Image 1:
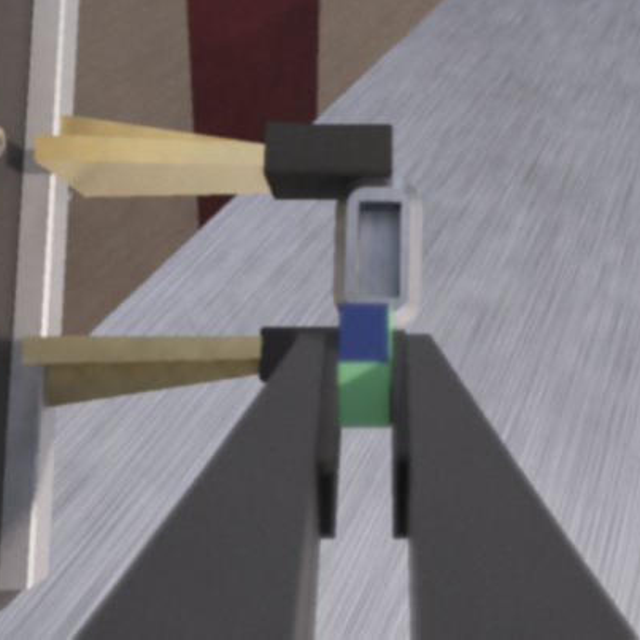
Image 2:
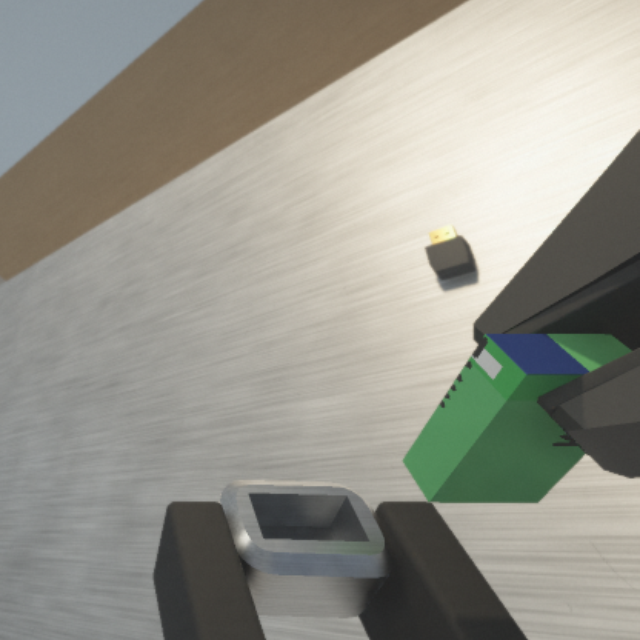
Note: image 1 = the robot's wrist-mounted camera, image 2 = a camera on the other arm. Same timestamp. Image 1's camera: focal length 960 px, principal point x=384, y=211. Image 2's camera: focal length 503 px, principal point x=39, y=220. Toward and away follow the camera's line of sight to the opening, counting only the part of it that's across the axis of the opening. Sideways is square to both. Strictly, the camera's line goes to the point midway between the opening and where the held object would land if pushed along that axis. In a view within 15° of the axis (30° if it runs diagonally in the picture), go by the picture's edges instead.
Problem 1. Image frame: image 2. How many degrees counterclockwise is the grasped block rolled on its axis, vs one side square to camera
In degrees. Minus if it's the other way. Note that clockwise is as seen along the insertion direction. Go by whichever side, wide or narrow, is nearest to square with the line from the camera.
-34
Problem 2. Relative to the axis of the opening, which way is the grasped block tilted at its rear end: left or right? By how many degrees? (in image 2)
Right, 1 degree
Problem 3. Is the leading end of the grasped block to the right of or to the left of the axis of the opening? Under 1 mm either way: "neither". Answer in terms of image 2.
Right
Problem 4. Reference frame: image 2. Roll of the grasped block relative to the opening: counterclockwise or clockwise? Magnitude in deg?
Counterclockwise, 1 degree
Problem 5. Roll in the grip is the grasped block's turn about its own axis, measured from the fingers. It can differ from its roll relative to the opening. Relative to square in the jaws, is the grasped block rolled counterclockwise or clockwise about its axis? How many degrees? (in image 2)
0 degrees
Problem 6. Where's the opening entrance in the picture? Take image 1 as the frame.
x=379, y=248
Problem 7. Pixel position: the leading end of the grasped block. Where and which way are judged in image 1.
x=372, y=368
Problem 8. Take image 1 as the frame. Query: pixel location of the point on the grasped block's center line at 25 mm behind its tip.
x=365, y=365
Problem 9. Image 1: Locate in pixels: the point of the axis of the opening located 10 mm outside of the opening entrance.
x=378, y=239
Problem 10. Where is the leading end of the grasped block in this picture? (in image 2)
x=467, y=481
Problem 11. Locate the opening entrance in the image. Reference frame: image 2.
x=306, y=516
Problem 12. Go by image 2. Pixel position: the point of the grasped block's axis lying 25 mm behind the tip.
x=558, y=368
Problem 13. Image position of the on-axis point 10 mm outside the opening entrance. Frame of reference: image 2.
x=324, y=480
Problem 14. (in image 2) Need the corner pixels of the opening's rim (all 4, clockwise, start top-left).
x=247, y=492, x=346, y=495, x=370, y=541, x=263, y=538
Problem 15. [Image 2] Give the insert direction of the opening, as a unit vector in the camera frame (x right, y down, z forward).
[0.00, 0.86, 0.52]
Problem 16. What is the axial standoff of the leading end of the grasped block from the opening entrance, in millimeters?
12 mm
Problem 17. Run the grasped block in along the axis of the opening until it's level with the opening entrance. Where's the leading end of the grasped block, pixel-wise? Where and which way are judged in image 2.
x=436, y=523
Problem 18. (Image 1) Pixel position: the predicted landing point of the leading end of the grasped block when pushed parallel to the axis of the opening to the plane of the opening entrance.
x=373, y=370
